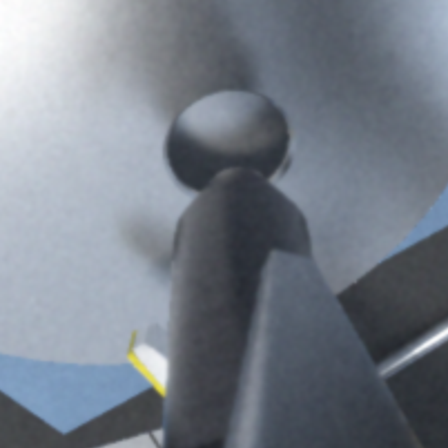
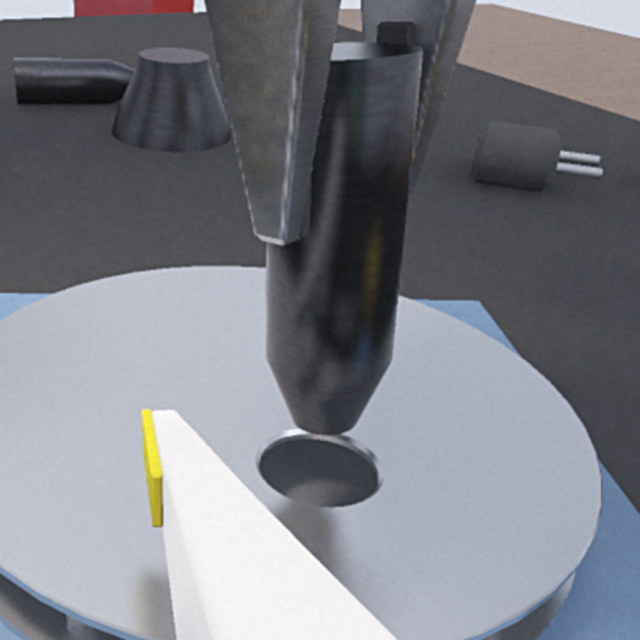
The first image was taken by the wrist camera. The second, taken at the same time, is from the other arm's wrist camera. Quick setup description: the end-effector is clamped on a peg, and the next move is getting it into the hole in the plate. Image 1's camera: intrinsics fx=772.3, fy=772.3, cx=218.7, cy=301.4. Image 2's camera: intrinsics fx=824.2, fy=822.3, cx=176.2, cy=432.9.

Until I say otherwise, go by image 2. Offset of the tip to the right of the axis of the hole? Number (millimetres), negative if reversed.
-0.6
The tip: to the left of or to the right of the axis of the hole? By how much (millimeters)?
left, 0.6 mm
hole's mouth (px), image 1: (229, 150)
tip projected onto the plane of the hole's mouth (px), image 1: (229, 159)
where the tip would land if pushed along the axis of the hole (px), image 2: (315, 470)
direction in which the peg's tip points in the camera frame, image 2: [0.04, 0.86, 0.51]
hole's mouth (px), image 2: (319, 465)
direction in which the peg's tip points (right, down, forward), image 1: [-0.01, -0.65, 0.76]
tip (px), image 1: (238, 196)
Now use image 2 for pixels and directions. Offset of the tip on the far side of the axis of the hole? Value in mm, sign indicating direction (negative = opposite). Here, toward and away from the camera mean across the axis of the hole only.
-1.7
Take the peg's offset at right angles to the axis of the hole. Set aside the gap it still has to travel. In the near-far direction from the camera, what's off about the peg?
It's too near the camera.
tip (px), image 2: (324, 419)
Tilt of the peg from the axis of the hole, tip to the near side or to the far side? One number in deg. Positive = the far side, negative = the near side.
-4
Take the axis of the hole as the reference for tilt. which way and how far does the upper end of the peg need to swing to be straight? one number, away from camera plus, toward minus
-4°
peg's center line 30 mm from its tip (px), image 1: (245, 308)
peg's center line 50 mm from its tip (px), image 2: (339, 140)
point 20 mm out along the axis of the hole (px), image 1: (246, 214)
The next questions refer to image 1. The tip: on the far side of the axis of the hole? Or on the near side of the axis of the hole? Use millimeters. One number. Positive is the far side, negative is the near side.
+1.8
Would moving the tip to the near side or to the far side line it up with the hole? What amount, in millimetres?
near side, 1.8 mm
